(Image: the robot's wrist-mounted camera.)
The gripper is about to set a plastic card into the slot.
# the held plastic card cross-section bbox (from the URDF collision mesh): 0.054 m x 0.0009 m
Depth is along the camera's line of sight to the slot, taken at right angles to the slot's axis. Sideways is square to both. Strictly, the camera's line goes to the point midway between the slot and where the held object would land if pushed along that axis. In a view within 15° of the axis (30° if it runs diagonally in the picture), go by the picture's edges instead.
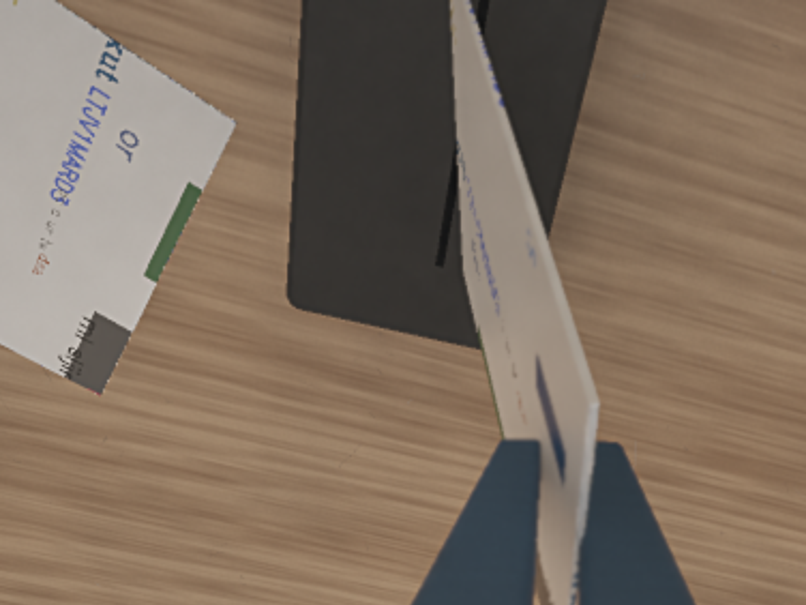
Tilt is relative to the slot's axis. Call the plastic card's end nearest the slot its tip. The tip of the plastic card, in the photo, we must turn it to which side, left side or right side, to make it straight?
right
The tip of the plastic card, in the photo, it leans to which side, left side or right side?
left
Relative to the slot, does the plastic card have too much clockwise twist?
No.
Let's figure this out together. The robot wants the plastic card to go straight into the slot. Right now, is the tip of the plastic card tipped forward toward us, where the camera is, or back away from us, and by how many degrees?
Forward toward us, 8 degrees.
